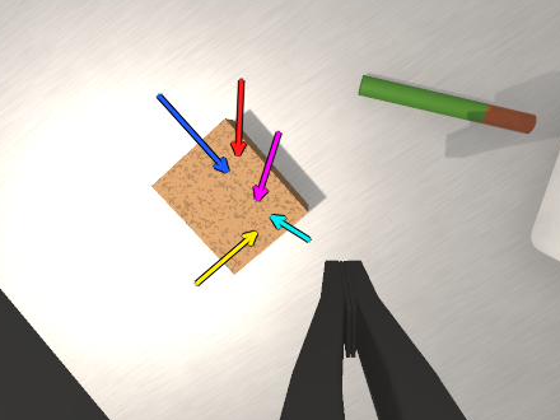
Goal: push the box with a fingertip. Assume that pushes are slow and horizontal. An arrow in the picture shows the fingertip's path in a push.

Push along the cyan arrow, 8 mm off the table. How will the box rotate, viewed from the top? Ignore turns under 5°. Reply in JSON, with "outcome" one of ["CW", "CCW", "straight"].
{"outcome": "straight"}
